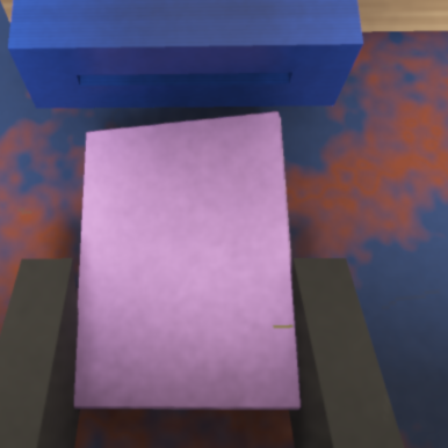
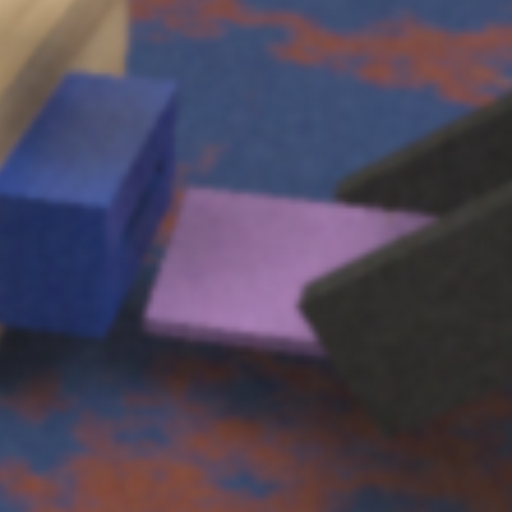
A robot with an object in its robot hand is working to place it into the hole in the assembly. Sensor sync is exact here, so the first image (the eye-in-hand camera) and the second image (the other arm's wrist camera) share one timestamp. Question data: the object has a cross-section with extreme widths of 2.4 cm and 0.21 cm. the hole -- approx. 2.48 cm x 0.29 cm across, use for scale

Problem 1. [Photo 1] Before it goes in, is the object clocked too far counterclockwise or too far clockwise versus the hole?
counterclockwise
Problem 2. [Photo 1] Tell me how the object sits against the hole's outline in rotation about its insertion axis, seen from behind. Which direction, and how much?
Counterclockwise, 14.1 degrees
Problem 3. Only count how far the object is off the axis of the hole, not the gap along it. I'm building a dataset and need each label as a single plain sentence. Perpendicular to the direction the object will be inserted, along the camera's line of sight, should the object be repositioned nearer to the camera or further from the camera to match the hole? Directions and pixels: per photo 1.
It should be repositioned nearer to the camera.
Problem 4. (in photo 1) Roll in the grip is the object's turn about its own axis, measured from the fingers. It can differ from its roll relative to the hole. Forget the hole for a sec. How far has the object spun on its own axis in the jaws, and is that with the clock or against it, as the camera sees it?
14.1 degrees against the clock
